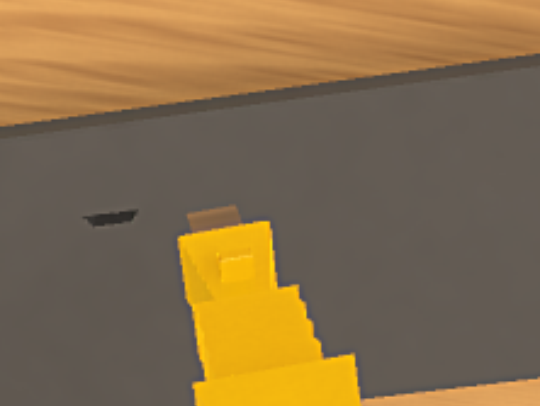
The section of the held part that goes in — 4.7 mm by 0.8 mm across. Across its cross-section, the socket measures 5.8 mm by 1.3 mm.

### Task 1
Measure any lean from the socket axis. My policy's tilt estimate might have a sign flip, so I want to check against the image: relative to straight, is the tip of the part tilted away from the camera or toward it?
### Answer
The tip is tilted away from the camera.
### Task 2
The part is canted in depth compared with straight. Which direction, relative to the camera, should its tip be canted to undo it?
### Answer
Toward the camera
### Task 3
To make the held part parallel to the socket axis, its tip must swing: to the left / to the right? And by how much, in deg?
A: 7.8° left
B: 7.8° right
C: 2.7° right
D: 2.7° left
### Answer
B
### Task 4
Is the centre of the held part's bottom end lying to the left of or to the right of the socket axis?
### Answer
right
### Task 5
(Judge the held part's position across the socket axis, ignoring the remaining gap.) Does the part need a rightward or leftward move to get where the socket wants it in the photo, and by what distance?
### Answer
Leftward, 10 mm
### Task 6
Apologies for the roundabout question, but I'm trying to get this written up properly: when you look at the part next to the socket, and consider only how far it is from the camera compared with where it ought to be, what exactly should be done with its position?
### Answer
Move it farther from the camera
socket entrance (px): [111, 219]
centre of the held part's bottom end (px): [211, 212]
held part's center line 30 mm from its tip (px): [269, 386]
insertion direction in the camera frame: [0.01, -0.53, 0.85]
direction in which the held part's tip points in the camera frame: [-0.12, -0.50, 0.85]
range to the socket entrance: 18.6 cm
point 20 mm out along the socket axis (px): [105, 324]
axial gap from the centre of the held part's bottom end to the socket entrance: 15 mm
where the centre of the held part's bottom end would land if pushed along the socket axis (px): [208, 141]
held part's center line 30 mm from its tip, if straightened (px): [218, 397]
